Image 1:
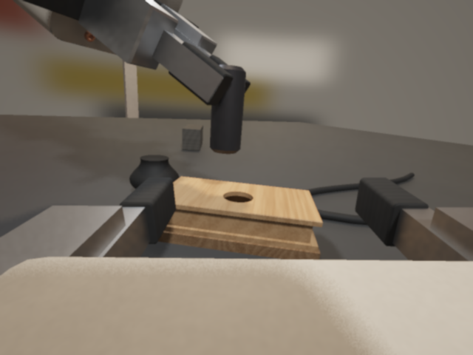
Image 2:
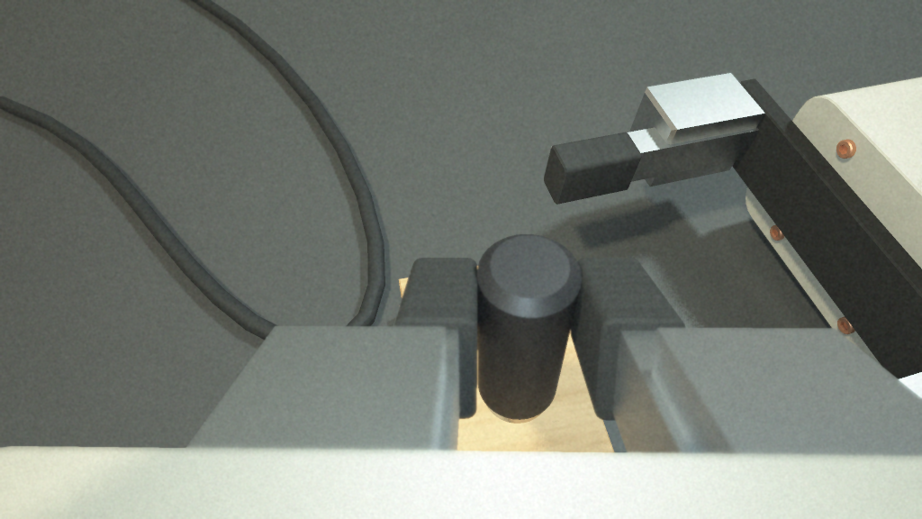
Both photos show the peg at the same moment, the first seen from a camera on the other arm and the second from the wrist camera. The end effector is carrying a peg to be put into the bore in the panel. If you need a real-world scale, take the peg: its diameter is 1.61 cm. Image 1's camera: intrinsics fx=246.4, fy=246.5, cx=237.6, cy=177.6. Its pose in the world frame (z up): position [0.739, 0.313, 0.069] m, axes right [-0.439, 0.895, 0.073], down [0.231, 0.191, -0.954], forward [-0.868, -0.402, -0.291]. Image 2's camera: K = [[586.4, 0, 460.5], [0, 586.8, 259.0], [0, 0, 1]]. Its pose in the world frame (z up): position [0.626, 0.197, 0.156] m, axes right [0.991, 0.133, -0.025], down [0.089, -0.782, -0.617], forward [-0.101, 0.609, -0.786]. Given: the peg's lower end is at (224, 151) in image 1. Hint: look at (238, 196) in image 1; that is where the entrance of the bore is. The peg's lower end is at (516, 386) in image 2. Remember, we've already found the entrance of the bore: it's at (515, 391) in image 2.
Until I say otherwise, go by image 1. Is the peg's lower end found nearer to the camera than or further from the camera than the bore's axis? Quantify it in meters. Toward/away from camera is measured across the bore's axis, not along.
further, 0.0046 m
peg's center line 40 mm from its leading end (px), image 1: (229, 69)
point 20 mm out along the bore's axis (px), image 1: (241, 160)
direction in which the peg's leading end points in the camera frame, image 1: [-0.07, 0.95, 0.29]
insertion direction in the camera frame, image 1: [-0.07, 0.95, 0.29]
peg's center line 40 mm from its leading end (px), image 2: (529, 269)
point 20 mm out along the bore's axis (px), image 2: (520, 352)
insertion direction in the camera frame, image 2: [0.02, 0.62, 0.79]
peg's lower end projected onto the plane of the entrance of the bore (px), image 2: (511, 429)
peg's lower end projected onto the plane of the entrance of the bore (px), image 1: (222, 192)
